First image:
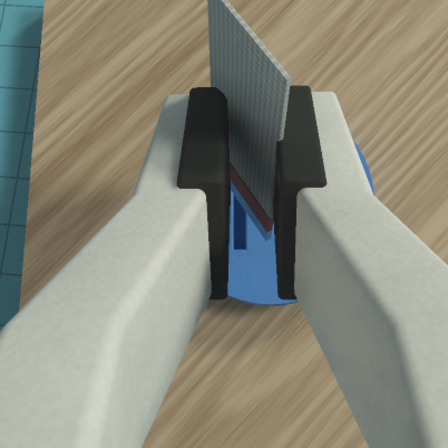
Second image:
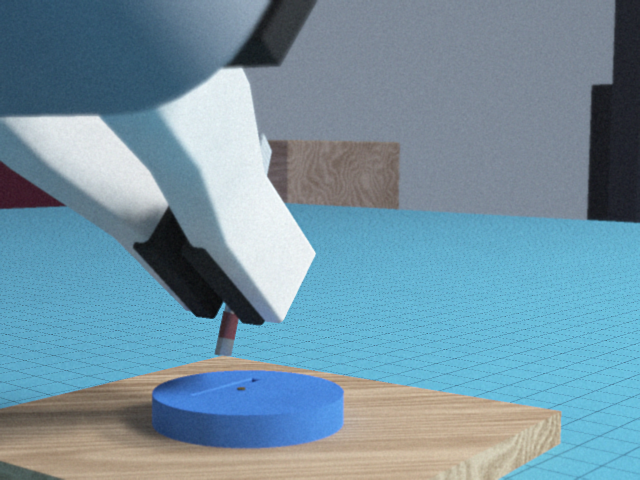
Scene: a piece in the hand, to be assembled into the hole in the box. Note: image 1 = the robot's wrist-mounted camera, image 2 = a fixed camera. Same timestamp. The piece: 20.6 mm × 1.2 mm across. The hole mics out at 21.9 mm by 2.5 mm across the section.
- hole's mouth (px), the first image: [239, 197]
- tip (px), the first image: [240, 199]
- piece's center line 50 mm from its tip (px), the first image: [246, 36]
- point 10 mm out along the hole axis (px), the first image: [238, 187]
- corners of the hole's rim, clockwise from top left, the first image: [232, 148], [244, 148], [245, 249], [233, 249]
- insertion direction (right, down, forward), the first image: [0.06, 0.29, 0.96]
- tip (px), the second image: [223, 355]
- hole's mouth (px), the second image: [227, 386]
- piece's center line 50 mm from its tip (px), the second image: [264, 149]
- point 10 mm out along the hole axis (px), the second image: [227, 345]
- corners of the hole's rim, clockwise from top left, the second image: [191, 394], [252, 378], [260, 379], [200, 396]
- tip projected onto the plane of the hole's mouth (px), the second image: [223, 388]
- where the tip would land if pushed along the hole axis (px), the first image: [241, 207]
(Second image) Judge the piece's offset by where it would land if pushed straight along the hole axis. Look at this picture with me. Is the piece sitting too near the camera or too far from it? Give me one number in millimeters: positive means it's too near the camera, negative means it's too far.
+1.9 mm
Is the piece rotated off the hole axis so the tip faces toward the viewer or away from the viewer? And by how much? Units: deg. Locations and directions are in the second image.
toward, 10°
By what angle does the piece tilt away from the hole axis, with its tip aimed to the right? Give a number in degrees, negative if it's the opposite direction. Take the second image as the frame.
-11
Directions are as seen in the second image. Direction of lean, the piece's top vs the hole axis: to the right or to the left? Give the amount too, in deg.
right, 11°
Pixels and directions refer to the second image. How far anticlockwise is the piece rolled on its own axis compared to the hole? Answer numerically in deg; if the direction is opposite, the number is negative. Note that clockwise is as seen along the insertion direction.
32
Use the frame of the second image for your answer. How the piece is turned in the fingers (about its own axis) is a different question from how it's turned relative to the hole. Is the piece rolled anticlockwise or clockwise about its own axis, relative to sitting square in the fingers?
anticlockwise
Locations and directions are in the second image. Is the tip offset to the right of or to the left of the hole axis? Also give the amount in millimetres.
left, 1.0 mm
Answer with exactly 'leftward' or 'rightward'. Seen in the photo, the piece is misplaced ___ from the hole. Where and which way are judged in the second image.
leftward
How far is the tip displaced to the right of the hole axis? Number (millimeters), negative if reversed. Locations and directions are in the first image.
0.5
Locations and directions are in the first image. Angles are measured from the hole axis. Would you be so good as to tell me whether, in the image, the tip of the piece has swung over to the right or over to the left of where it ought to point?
It has swung 2° over to the left.
